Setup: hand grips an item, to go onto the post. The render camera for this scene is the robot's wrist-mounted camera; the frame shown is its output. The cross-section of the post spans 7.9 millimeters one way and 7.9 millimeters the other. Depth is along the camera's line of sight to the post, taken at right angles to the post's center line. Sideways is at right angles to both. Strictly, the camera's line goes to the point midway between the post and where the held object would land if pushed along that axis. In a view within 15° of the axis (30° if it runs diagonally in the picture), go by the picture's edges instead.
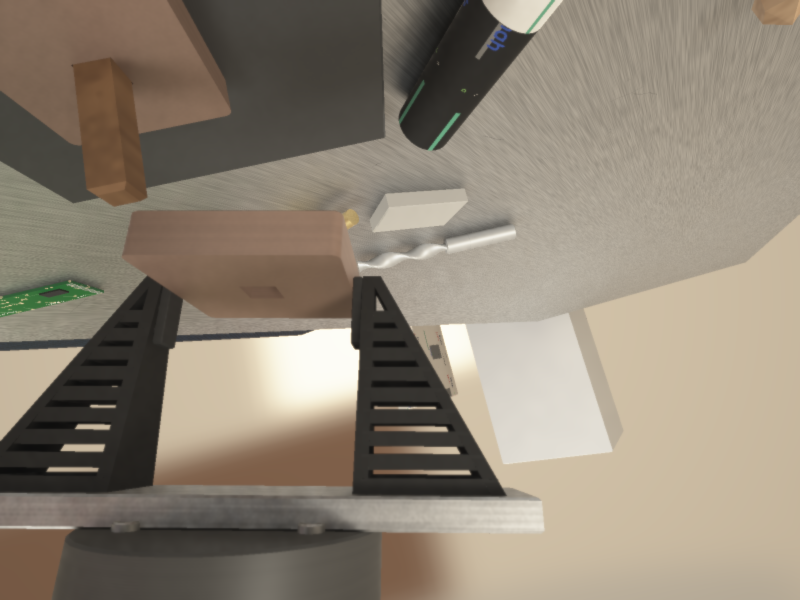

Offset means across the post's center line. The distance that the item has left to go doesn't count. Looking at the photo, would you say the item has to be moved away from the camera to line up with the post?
No

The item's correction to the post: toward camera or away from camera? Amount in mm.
Toward camera, 7.0 mm.

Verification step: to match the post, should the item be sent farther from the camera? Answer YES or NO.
NO

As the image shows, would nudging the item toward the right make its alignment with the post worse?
Yes

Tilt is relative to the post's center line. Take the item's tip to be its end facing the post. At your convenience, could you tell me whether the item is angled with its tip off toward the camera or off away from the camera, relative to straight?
Away

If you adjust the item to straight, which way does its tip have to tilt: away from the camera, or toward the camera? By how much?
Toward the camera, 2 degrees

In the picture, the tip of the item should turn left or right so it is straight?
left

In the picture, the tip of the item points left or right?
right
